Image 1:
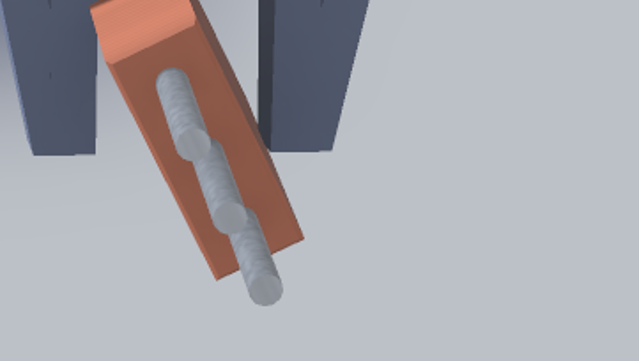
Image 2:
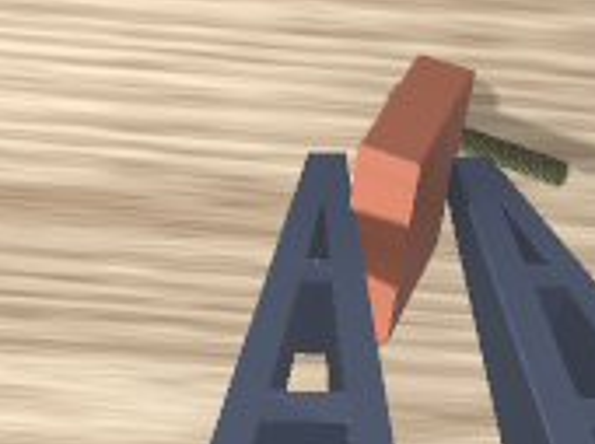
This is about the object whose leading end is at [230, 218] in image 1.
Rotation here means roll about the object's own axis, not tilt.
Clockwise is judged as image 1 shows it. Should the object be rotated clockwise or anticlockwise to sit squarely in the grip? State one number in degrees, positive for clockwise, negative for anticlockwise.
27

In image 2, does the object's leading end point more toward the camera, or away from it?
Away

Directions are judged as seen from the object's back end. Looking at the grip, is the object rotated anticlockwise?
No
